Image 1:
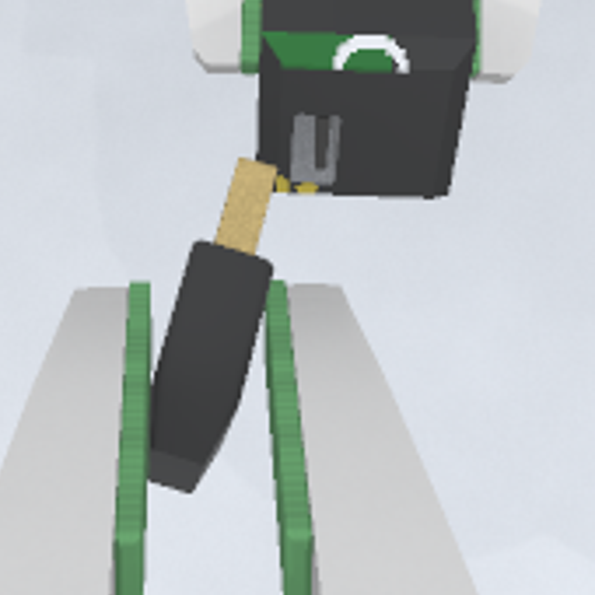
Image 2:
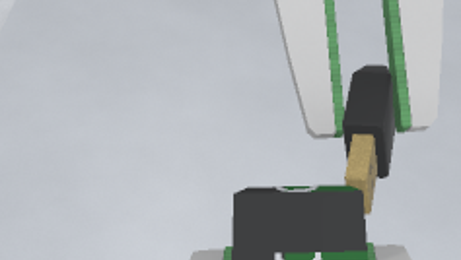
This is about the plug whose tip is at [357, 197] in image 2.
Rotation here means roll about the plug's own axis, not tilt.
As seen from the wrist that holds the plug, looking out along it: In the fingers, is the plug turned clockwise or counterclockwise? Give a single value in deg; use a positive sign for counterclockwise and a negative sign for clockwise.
-7

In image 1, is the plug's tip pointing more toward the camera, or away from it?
away

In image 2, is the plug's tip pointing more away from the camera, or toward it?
toward

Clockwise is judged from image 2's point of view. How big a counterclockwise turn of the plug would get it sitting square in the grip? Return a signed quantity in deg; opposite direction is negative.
-7
